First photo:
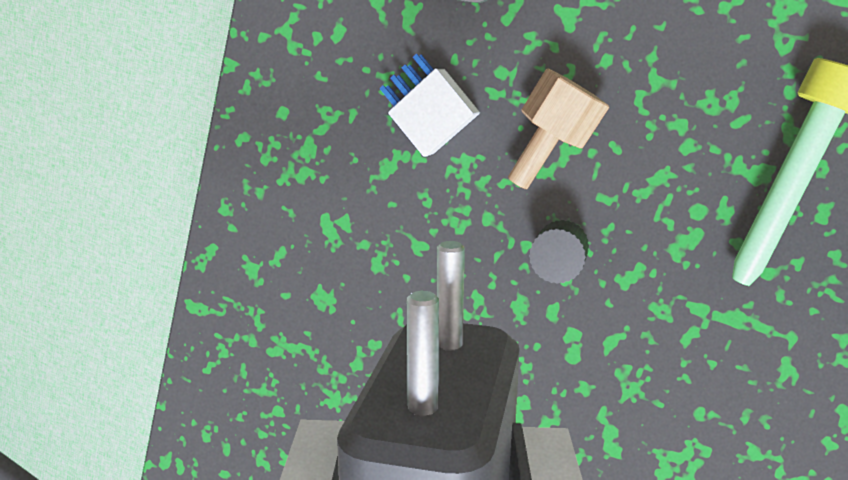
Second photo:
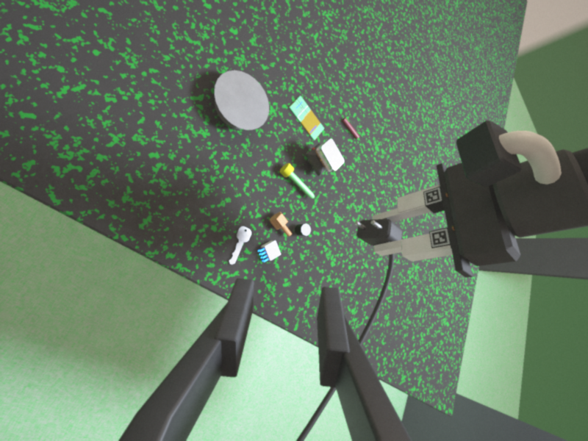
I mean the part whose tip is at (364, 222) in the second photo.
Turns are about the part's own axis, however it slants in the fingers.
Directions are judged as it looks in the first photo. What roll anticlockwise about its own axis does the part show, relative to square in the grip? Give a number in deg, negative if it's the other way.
-11.7
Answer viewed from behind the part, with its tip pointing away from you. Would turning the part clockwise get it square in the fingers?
Yes
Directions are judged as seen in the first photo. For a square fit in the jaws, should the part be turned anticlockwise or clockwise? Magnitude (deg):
11.7° anticlockwise
